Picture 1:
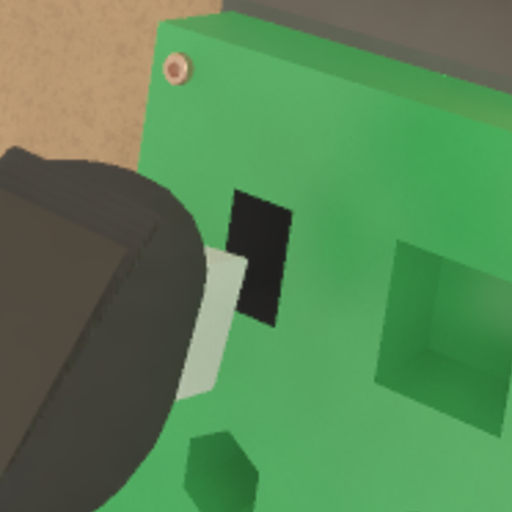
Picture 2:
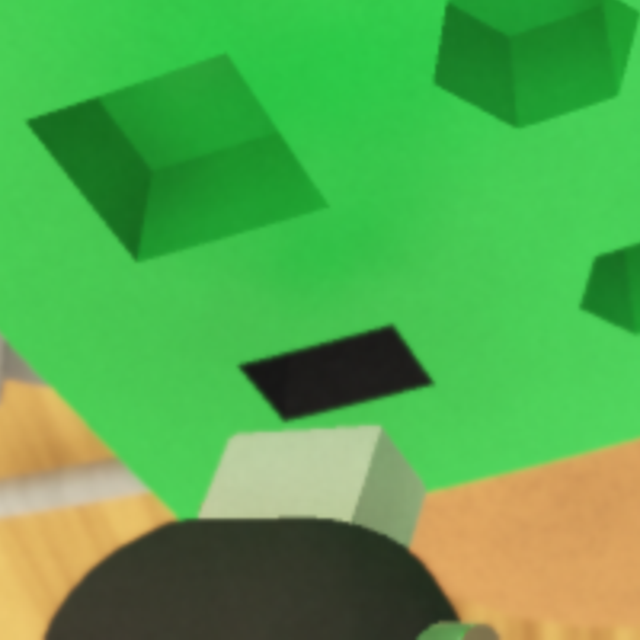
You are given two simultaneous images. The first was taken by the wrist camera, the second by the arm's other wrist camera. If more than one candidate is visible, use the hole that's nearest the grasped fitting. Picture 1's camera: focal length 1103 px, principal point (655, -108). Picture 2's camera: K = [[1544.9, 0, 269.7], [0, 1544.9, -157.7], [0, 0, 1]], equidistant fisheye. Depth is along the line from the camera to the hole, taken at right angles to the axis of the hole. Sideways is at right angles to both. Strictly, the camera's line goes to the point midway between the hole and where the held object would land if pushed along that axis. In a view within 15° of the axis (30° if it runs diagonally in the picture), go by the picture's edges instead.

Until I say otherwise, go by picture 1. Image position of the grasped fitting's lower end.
(201, 312)
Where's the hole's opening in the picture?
(254, 257)
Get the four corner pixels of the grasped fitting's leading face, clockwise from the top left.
(188, 242), (247, 260), (214, 384), (155, 363)
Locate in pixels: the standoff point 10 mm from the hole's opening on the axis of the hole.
(196, 281)
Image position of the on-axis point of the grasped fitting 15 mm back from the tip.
(111, 330)
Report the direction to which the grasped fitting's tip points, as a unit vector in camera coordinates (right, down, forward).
[0.28, 0.22, 0.94]
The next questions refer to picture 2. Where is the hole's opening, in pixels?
(336, 375)
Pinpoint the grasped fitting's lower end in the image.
(329, 459)
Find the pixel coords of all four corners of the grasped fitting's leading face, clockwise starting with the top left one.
(237, 433), (380, 424), (424, 483), (283, 490)
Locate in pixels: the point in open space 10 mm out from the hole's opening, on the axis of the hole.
(332, 460)
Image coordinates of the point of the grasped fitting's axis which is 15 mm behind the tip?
(279, 602)
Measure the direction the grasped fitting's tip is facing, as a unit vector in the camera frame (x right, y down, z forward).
[0.30, -0.55, 0.78]
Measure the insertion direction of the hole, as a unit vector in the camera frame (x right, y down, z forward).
[0.06, -0.54, 0.84]
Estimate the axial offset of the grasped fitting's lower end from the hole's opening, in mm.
12.8 mm
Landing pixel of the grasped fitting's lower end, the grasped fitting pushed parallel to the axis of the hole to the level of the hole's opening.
(334, 348)
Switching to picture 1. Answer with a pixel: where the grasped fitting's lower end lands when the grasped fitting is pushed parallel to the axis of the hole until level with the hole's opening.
(275, 278)
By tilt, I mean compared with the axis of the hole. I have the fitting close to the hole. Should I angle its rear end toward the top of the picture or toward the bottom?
Bottom
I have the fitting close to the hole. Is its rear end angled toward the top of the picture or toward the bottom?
Top
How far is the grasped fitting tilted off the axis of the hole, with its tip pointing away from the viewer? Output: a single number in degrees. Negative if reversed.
11
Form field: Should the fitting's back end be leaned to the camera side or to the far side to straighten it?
The back end should be leaned 11° to the far side.
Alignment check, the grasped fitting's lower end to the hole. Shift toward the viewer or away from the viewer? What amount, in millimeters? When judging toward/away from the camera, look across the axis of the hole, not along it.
Away, 2.3 mm
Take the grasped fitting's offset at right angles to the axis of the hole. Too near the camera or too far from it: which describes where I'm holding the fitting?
Too near the camera.
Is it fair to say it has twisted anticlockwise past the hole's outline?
Yes
